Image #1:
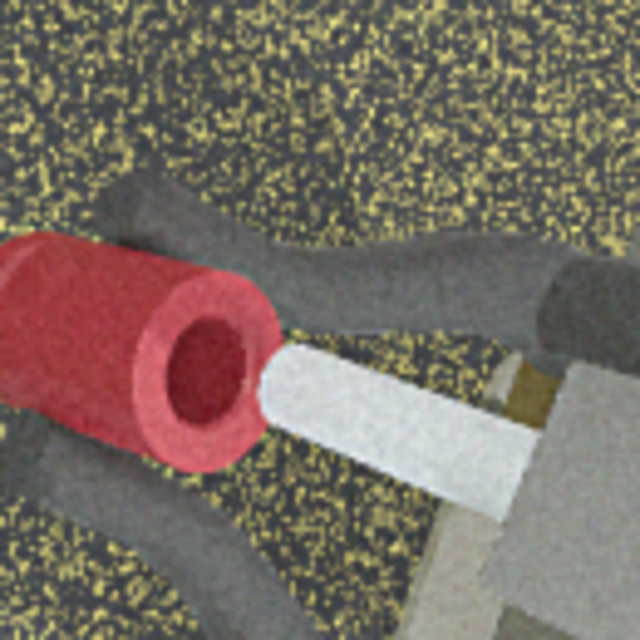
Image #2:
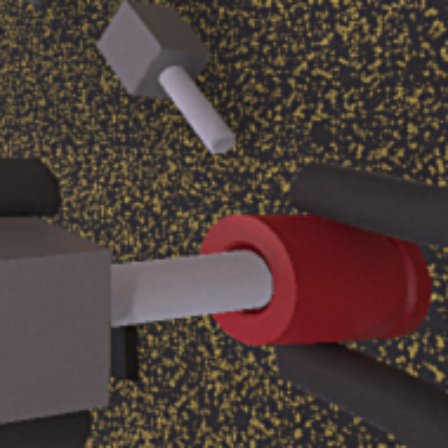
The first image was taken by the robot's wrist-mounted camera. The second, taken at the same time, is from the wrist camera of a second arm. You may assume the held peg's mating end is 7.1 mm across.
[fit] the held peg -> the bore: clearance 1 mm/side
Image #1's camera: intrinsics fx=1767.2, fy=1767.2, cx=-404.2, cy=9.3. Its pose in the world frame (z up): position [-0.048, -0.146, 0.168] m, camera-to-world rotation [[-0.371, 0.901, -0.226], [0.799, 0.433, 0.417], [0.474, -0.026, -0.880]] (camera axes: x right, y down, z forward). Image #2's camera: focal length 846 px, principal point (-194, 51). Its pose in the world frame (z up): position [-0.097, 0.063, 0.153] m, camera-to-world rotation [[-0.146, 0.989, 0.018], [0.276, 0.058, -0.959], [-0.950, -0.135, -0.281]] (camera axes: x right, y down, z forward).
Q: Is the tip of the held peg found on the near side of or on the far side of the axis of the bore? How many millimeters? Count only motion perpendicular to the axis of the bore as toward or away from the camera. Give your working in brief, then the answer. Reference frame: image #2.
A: Image #2: tip at (254, 278), bore at (243, 278)
Image #1: tip at (284, 383), bore at (210, 372)
Let g be the gap along the axis, d the offset away from image #2's camera, and s the offset downward in image #2
s ≈ 0.0 mm
In image #2 it looks -1.2 mm out along the axis: 0.74 g + 0.68 d = -1.2
In image #1 it looks 5.8 mm out along the axis: 0.73 g - 0.67 d + 0.12 s = 5.8
Solving: g = 3.2 mm, d = -5.2 mm
Answer: near side, 5.2 mm
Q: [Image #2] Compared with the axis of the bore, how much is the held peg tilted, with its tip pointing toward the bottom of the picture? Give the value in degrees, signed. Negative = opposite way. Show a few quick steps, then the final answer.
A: Tip at (254, 278)
30 mm back along its center line: (50, 302)
If it were straight, that would be at (48, 282)
The difference has a component of 20.7 px toward the bottom of the picture
At about 8.8 px/mm, that's 20.7 / 8.8 = 2.4 mm
Its rear end leans asin(2.4 / 30) = 5° that way, so its tip points toward the top of the picture
Answer: -5
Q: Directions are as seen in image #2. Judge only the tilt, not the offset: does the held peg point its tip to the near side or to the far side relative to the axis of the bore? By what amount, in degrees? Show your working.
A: If it were straight, the held peg would be seen about 47° from end-on
It's seen about 47° from end-on
Its rear end leans 47 - 47 = 0°
Answer: 0 deg
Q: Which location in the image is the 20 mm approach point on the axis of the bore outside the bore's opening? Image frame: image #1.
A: (412, 433)
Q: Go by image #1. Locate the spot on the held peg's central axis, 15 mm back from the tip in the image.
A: (436, 443)
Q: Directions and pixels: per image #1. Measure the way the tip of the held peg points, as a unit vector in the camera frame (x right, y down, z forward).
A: [-0.42, -0.12, 0.90]
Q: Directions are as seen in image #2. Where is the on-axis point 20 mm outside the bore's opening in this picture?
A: (116, 280)
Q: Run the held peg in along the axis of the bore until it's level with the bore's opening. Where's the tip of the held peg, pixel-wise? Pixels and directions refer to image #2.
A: (274, 277)
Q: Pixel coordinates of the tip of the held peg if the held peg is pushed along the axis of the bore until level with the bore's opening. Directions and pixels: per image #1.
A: (255, 374)
